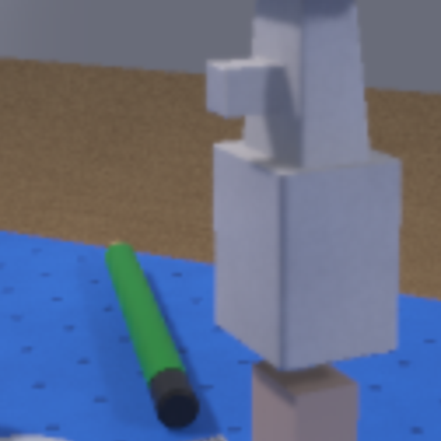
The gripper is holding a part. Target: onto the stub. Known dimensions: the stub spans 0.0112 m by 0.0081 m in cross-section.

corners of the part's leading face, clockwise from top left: [212, 323], [322, 304], [400, 350], [281, 374]
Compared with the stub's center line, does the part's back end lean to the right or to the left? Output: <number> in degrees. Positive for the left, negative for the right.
0.0
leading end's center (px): [303, 336]
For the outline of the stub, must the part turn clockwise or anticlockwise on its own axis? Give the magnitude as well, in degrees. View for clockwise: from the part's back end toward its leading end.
0.0°
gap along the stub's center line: 4.4 mm
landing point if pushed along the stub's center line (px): [303, 372]
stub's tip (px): [303, 372]
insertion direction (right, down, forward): [0.00, 0.96, 0.27]
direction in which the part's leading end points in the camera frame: [0.00, 0.96, 0.27]
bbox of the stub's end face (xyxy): [251, 351, 358, 395]
